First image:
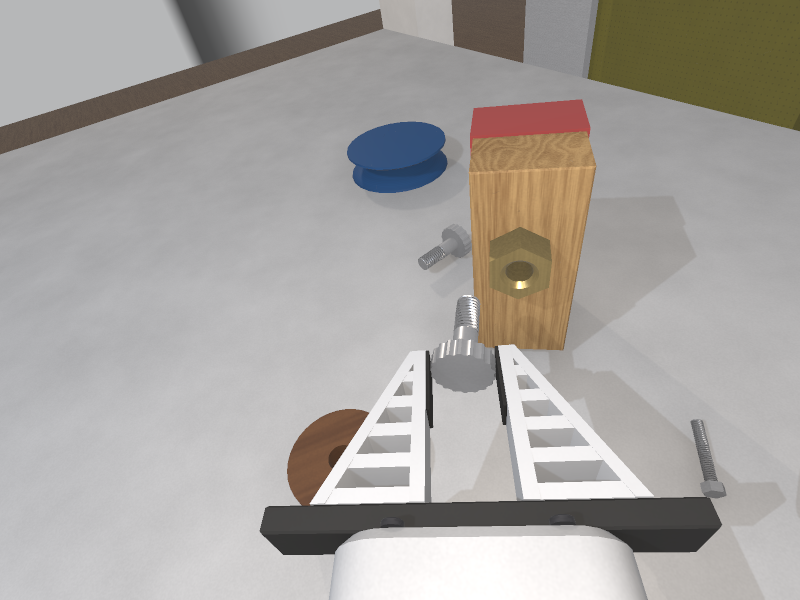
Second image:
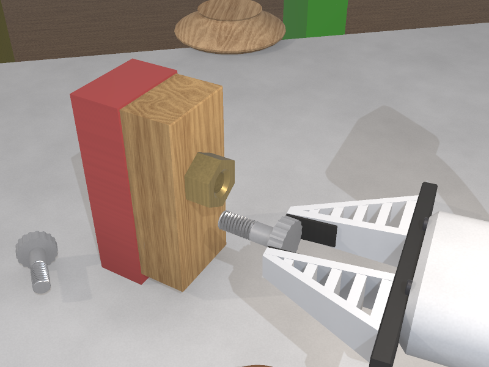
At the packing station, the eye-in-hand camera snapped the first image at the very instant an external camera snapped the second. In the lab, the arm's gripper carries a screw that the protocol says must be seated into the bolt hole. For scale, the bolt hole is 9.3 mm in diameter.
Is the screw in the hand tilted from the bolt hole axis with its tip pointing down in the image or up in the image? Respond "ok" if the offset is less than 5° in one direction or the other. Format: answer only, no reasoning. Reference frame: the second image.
ok

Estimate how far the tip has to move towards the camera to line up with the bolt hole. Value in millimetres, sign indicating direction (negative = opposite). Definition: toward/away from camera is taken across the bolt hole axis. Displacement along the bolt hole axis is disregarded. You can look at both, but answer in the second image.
-10.3

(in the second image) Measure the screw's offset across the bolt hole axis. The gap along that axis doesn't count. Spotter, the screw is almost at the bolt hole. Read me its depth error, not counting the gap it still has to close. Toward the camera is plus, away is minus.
+10.3 mm
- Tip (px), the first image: (468, 302)
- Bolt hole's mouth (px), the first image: (519, 275)
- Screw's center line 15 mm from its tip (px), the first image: (465, 336)
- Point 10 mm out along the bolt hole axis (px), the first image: (519, 295)
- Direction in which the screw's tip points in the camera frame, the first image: [0.17, -0.71, 0.68]
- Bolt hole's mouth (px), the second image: (222, 183)
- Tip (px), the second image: (222, 219)
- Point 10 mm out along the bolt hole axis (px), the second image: (243, 191)
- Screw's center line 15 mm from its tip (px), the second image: (256, 232)
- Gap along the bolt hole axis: 10.5 mm
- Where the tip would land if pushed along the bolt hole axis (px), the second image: (200, 211)
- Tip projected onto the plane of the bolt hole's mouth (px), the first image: (470, 281)
